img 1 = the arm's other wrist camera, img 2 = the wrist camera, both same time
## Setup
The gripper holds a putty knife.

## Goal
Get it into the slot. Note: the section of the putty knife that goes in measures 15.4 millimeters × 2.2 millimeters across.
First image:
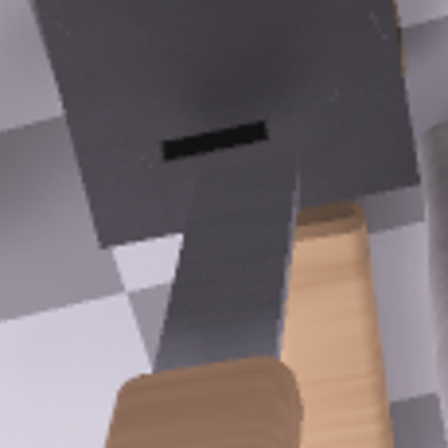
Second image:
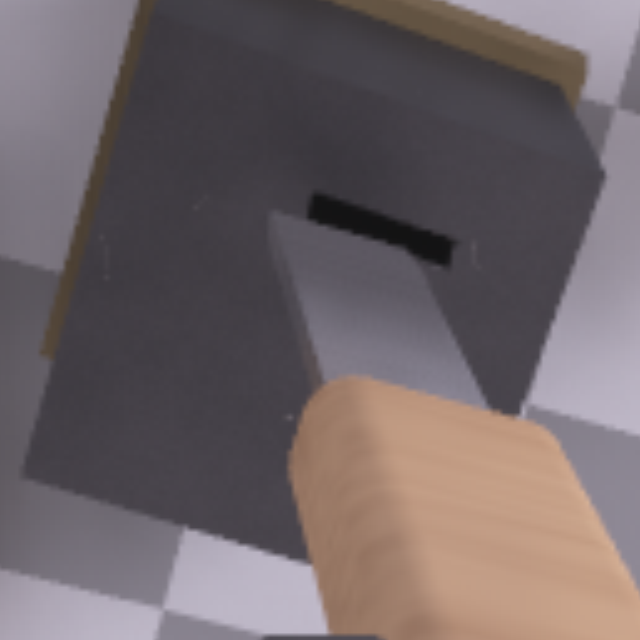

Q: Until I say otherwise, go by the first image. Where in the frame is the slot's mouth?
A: [214, 142]
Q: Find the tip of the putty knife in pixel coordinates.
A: [250, 163]
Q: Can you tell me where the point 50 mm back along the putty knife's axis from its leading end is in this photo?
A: [222, 326]
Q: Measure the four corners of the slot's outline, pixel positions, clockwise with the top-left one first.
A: [160, 143], [264, 121], [268, 140], [164, 162]
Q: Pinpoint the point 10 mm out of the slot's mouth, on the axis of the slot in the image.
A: [214, 167]
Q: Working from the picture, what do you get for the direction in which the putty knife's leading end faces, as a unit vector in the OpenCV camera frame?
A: [0.15, -0.54, 0.83]
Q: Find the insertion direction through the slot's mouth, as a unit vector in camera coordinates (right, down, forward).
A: [0.05, -0.52, 0.85]
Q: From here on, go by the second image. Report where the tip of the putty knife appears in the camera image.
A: [336, 234]
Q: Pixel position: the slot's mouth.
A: [381, 231]
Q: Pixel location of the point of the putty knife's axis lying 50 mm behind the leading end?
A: [396, 387]
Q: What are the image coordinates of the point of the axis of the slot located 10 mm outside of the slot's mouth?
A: [383, 253]
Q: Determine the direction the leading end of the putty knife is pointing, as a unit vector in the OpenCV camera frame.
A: [-0.19, -0.45, 0.87]
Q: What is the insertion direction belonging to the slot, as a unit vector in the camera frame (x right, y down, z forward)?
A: [-0.10, -0.43, 0.90]
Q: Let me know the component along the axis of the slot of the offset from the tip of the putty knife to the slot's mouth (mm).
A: 10 mm
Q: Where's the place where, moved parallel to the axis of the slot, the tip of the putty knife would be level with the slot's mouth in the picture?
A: [335, 211]
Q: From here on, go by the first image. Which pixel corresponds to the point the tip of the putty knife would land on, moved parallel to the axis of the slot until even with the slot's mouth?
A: [249, 137]
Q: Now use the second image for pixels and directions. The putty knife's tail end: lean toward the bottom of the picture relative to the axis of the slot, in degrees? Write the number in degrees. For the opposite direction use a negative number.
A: 2
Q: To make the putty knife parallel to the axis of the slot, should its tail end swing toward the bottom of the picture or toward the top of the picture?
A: Up
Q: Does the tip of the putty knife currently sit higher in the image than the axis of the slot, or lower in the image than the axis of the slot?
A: Higher
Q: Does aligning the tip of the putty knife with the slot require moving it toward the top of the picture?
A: No
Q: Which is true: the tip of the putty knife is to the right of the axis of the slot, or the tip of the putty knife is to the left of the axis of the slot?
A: Left
